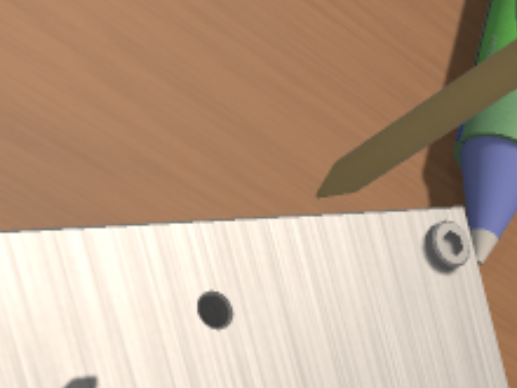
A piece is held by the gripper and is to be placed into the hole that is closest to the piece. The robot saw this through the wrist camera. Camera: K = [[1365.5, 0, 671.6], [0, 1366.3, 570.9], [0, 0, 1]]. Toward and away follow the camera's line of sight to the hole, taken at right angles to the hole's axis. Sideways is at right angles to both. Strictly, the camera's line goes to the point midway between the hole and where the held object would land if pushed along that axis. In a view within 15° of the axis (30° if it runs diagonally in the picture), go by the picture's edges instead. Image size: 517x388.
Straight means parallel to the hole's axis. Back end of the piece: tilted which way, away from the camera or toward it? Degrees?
Away from the camera, 4°
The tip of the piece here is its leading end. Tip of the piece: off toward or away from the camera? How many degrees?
Toward, 4°
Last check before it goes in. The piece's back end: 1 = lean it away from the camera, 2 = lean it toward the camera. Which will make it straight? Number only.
2
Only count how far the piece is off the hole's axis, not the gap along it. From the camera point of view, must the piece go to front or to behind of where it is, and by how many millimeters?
To behind, 2 mm
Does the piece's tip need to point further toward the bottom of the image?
No
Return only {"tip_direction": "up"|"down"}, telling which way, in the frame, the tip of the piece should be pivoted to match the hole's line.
{"tip_direction": "up"}
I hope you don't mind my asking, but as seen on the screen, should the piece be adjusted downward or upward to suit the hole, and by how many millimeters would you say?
Downward, 6 mm
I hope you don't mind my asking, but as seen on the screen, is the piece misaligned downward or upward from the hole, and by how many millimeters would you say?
Upward, 6 mm
